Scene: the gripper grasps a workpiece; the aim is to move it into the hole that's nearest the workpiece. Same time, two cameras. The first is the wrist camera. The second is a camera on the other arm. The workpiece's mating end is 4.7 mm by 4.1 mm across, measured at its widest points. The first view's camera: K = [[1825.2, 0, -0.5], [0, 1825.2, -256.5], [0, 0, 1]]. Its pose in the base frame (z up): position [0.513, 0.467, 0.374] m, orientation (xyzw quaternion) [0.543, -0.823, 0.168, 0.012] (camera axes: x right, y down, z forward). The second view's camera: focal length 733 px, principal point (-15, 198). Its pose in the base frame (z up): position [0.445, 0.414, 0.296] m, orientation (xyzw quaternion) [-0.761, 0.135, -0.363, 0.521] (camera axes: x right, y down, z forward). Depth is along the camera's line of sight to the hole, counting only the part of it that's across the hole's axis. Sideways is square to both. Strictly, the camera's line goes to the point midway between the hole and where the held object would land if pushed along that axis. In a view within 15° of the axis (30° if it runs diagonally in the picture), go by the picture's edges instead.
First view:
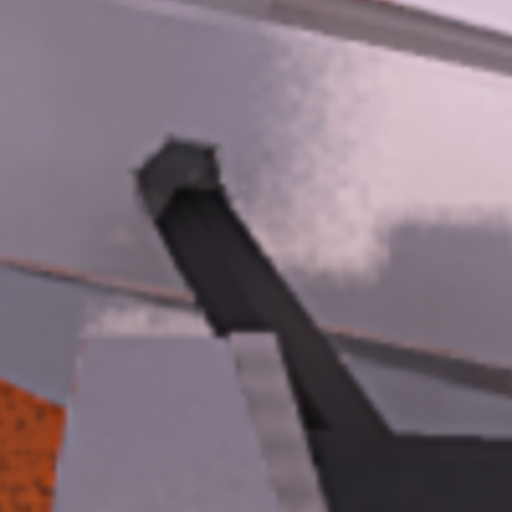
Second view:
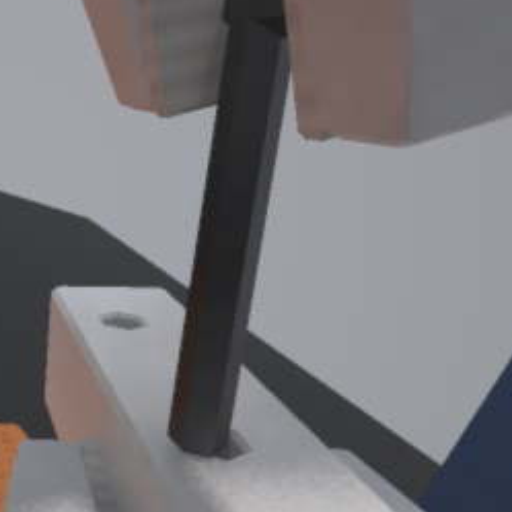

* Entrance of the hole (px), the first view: (182, 186)
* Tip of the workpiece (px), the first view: (194, 223)
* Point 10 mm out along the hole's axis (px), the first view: (216, 252)
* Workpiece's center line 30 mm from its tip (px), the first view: (336, 450)
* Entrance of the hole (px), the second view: (212, 440)
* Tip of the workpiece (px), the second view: (196, 444)
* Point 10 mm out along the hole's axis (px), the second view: (224, 324)
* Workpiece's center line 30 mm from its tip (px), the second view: (257, 65)
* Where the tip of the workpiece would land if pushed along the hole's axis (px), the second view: (195, 447)
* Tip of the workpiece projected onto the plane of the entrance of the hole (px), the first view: (193, 221)

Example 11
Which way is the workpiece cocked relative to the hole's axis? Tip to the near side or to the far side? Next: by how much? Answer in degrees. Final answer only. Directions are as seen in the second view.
Near side, 1°

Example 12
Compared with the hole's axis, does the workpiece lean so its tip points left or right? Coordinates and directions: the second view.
Left

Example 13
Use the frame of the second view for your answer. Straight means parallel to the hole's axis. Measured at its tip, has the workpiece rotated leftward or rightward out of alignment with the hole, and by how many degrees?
Leftward, 3°

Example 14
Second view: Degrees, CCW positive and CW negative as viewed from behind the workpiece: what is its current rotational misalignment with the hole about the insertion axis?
9°

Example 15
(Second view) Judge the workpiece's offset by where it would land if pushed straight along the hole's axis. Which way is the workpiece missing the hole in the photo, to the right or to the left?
It's missing it to the left.

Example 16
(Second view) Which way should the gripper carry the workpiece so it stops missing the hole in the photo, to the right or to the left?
It should carry it to the right.

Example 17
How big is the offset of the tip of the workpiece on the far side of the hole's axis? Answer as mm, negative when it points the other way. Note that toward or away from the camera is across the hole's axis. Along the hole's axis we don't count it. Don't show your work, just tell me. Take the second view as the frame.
-1.7

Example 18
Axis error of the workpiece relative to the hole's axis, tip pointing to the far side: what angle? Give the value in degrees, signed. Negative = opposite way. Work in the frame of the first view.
+2

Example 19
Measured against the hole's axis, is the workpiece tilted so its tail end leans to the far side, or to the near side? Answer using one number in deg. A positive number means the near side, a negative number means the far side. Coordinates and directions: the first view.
+2
